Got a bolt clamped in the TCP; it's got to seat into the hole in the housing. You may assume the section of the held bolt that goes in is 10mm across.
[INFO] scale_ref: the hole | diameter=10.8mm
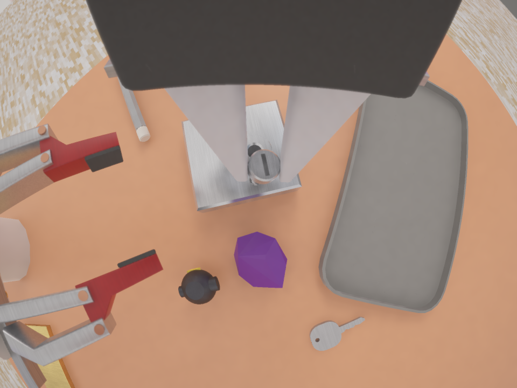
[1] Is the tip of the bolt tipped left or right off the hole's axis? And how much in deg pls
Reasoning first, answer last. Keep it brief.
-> Tip at [255, 178]
30 mm back along its center line: [262, 168]
If it were straight, that would be at [255, 168]
The difference has a component of 7.4 px right
At about 1.68 px/mm, that's 7.4 / 1.68 = 4.4 mm
Its rear end leans asin(4.4 / 30) = 8° that way, so its tip points left
=> Left, 8°
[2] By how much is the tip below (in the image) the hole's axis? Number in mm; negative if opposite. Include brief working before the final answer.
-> Tip at [255, 178], hole at [254, 151]
Gap along the axis ≈ 1.3 mm
Pushed straight in, it lands at [255, 179]
Its miss has a component of 27.9 px down in the image
Scale that way ≈ 1.33 px/mm
Offset = 27.9 / 1.33 = 21.0 mm
=> 21.0
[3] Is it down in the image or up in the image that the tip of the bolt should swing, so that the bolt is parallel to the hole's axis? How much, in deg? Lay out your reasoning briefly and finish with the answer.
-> Tip at [255, 178]
30 mm back along its center line: [262, 168]
If it were straight, that would be at [255, 168]
The difference has a component of 0.3 px up in the image
At about 1.63 px/mm, that's 0.3 / 1.63 = 0.2 mm
Its rear end leans asin(0.2 / 30) = 0° that way
=> 0°
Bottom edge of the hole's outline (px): [254, 158]
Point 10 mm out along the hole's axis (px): [254, 146]
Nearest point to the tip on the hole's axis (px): [254, 150]
